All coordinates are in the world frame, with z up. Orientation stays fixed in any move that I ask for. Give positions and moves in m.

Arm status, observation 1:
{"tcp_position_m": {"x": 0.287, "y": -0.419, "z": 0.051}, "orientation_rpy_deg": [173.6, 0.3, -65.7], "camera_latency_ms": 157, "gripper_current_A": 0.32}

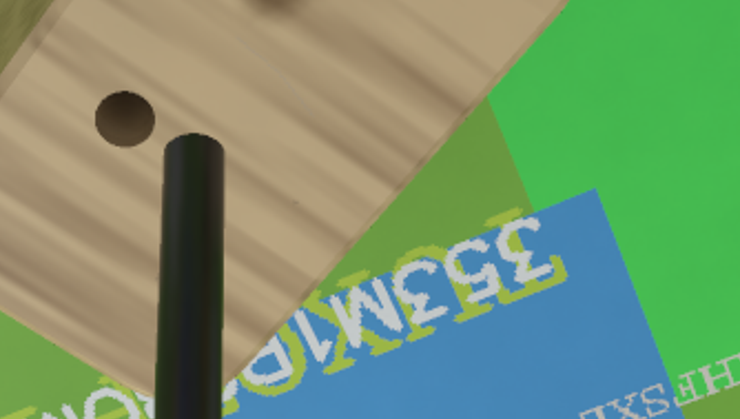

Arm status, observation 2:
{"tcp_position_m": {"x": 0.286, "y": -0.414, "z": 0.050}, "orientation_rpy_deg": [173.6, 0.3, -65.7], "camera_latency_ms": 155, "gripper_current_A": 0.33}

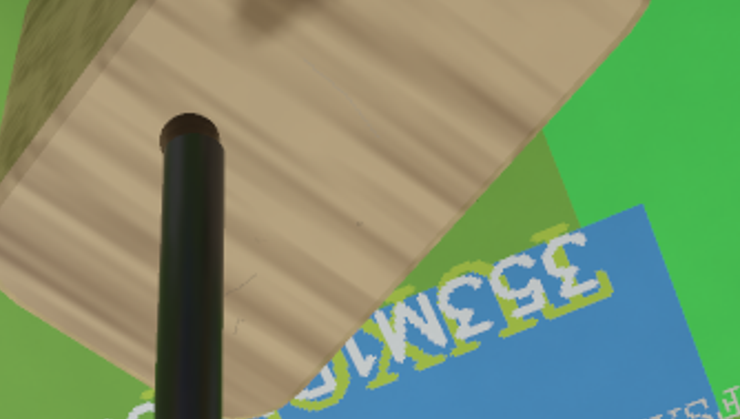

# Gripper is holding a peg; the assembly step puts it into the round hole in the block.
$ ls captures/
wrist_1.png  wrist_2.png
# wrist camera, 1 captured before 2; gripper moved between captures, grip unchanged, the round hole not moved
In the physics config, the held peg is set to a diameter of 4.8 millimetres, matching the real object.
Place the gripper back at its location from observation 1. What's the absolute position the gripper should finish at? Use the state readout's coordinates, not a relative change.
{"x": 0.287, "y": -0.419, "z": 0.051}
